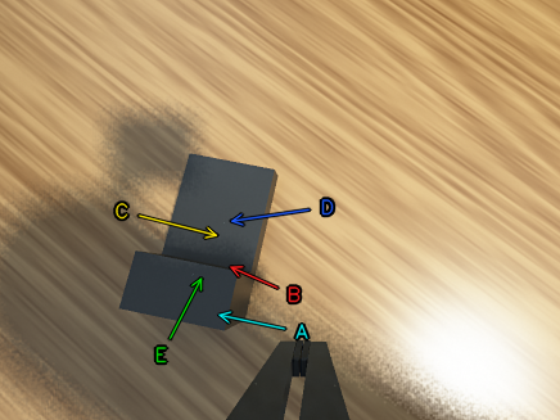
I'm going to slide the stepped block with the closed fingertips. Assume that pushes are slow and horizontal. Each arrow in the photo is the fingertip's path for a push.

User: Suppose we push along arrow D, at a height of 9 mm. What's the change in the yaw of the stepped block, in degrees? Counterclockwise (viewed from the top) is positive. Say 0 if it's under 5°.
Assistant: 24

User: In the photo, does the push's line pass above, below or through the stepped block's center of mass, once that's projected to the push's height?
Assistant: Above it

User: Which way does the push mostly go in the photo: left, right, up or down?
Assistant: left

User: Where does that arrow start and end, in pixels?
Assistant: From (309, 209) to (232, 221)
